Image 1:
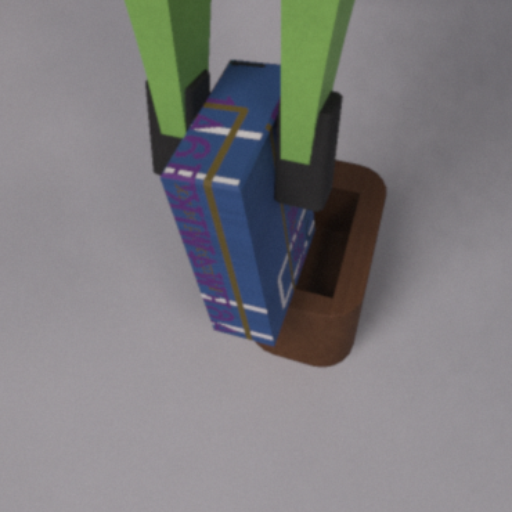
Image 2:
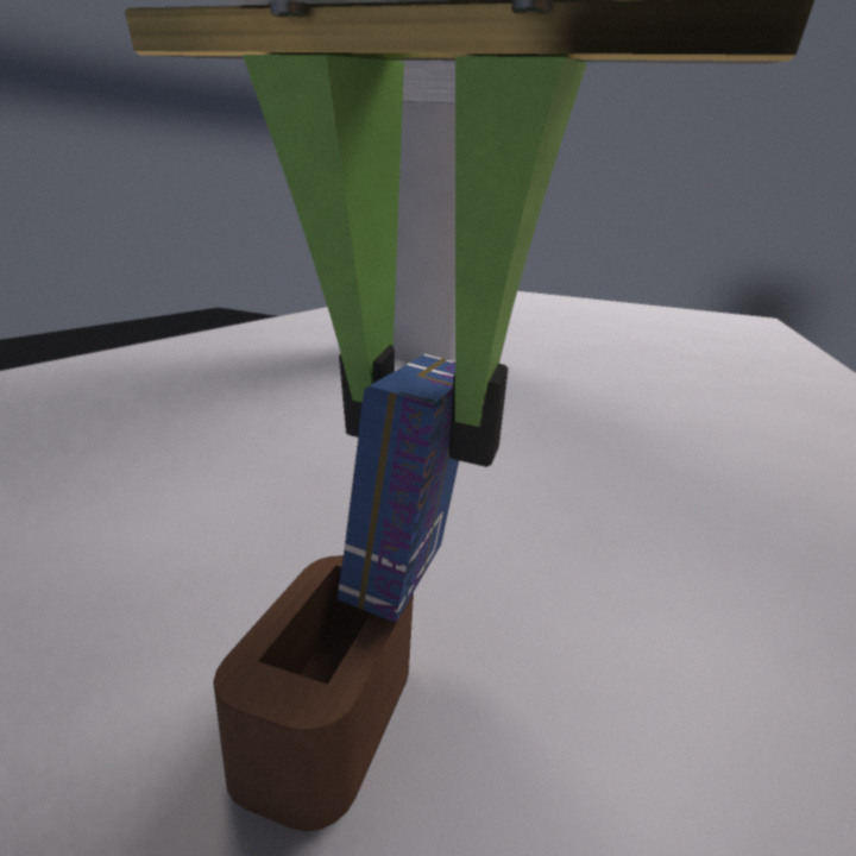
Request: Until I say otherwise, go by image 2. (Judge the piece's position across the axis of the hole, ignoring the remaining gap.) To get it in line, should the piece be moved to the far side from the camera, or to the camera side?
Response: To the camera side, 13.0 mm.

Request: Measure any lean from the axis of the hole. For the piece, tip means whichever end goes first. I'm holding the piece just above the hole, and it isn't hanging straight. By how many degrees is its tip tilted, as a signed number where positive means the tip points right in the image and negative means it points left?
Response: -6°

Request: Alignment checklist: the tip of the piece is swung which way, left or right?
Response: left

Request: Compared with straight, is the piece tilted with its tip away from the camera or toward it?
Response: It's tilted with its tip away from the camera.

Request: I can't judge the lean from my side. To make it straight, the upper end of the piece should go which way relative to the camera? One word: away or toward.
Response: away

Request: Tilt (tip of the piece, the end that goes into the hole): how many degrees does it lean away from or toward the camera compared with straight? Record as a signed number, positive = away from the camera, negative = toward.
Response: 2°

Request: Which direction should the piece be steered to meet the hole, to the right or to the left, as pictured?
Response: It should be steered to the left.

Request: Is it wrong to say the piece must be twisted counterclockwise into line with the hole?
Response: No
